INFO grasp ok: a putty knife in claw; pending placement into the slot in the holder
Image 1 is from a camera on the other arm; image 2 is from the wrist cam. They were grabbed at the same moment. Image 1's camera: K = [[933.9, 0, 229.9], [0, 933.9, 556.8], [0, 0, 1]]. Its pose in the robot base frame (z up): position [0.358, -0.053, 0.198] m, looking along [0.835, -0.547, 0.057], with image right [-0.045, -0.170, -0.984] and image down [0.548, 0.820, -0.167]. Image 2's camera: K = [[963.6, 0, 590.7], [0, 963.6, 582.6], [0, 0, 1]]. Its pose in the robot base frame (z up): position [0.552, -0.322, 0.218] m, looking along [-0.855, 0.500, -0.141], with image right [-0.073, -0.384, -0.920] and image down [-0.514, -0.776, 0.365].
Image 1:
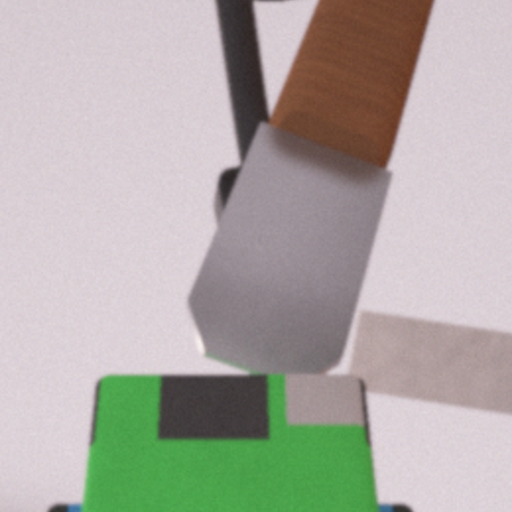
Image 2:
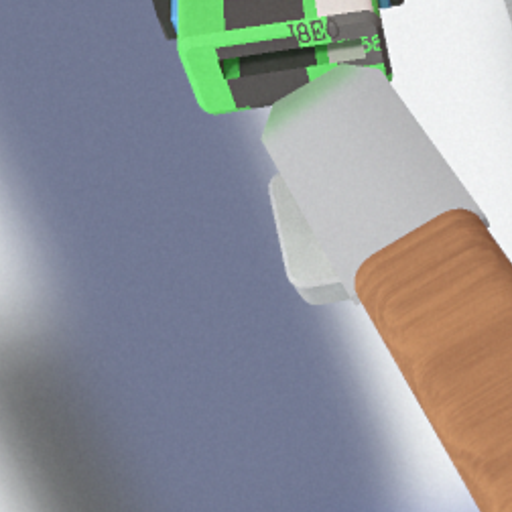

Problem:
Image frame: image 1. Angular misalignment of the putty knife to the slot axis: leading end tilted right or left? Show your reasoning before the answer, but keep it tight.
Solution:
Leading end at (250,371)
50 mm back along its center line: (321,163)
If it were straight, that would be at (247,158)
The difference has a component of 74.3 px right
At about 5.89 px/mm, that's 74.3 / 5.89 = 12.6 mm
Its rear end leans asin(12.6 / 50) = 15° that way, so its leading end points left
Final answer: left
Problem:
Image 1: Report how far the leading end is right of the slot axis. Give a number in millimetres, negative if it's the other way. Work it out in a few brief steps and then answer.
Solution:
Leading end at (250,371), slot at (237,411)
Gap along the axis ≈ 5.8 mm
Pushed straight in, it lands at (251,401)
Its miss has a component of 13.9 px right
Scale that way ≈ 7.22 px/mm
Offset = 13.9 / 7.22 = 1.9 mm
Final answer: 1.9
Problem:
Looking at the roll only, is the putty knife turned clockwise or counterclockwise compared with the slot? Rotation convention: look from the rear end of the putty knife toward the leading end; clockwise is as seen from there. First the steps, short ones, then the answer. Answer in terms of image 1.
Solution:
Across its leading end, its midline runs from (203,353) to (297,388)
Matched to the slot, that would run from (202,362) to (299,380)
So it's rolled about 13° counterclockwise
Final answer: counterclockwise
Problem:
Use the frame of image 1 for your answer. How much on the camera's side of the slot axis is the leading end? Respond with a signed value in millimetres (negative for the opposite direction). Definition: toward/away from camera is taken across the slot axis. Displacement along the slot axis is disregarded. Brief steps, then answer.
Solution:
Image 1: leading end at (250,371), slot at (237,411)
Image 2: leading end at (308,85), slot at (292,59)
Let g be the gap along the axis, d the offset away from image 1's camera, and s the offset to the right in image 1
s ≈ 1.9 mm
In image 1 it looks 5.6 mm out along the axis: 0.74 g - 0.67 d + 0.01 s = 5.6
In image 2 it looks 4.2 mm out along the axis: 0.48 g - 0.87 d - 0.14 s = 4.2
Solving: g = 5.8 mm, d = -1.9 mm
Final answer: 1.9
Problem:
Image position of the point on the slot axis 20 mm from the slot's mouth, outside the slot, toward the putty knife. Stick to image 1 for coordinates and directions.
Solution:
(236,312)
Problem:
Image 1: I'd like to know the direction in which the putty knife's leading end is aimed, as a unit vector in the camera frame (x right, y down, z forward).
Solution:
[-0.25, 0.81, -0.53]
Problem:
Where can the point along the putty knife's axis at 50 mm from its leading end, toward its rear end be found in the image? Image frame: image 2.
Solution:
(412,248)
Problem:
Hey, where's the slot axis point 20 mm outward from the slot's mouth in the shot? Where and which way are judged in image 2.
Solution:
(300,123)
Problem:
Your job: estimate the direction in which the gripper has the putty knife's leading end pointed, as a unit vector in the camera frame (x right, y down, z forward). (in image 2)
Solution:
[-0.46, -0.75, 0.48]
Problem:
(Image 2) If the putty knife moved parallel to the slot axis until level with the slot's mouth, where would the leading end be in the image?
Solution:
(306,68)
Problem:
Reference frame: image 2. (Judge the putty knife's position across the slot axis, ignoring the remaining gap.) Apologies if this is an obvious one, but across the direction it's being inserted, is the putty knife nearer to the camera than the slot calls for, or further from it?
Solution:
further
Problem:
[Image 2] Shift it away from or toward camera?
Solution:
Toward
